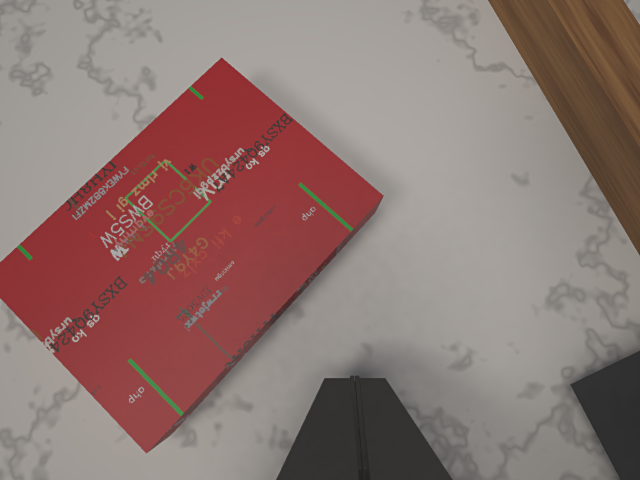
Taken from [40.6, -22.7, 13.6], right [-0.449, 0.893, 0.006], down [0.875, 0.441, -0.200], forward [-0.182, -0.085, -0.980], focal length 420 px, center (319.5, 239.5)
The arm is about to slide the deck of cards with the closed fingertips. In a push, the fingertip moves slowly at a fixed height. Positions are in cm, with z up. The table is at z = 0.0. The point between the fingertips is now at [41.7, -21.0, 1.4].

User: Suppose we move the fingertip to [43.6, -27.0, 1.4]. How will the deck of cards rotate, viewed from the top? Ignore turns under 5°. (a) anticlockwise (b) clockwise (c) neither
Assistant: b
